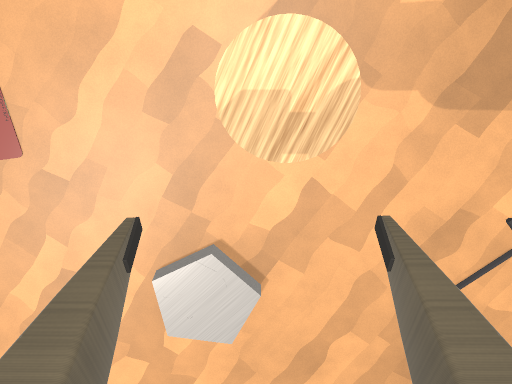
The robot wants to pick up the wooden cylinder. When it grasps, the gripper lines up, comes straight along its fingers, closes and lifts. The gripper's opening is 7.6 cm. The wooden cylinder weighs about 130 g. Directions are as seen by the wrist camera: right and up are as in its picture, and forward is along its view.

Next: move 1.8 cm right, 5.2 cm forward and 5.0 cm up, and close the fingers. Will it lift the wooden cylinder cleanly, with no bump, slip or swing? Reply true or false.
true

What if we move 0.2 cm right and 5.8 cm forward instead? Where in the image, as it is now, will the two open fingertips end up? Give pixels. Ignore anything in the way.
[179, 213] and [344, 212]

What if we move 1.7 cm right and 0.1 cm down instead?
[194, 226] and [428, 225]

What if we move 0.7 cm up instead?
[141, 200] and [375, 198]

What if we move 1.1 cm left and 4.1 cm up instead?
[107, 96] and [341, 94]

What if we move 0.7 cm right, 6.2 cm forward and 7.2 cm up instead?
[191, 60] and [352, 58]

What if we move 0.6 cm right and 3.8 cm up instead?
[160, 104] and [394, 103]

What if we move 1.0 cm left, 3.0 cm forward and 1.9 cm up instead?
[136, 168] and [328, 167]

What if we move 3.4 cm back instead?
[102, 233] and [415, 231]
